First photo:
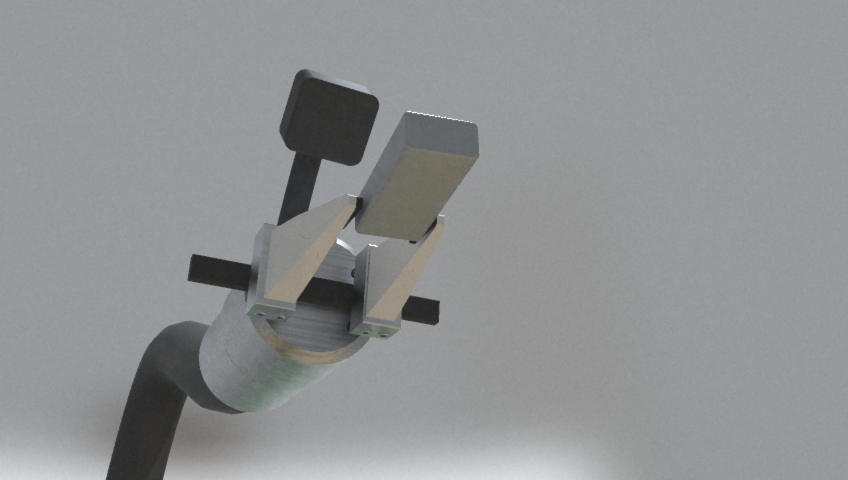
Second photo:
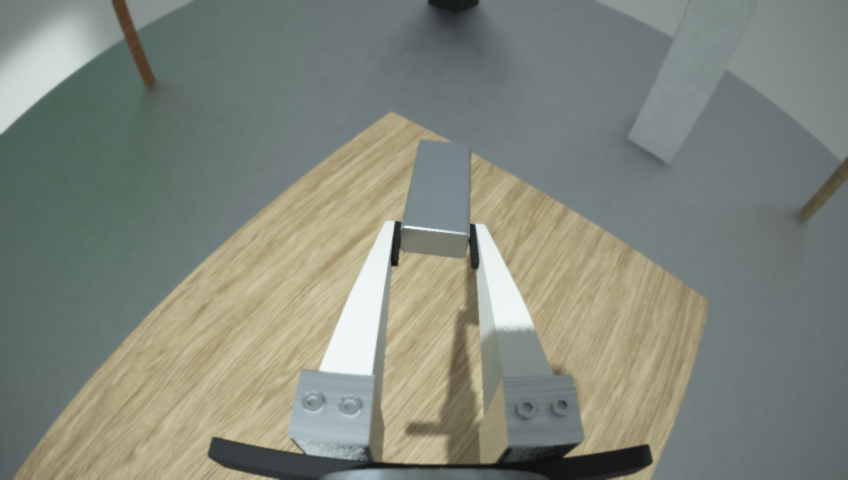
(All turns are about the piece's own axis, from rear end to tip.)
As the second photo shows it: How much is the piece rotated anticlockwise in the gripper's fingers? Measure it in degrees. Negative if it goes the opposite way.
-2
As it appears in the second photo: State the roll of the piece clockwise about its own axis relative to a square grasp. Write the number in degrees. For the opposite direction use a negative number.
2
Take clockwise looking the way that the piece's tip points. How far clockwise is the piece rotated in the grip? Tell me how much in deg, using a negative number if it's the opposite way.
2
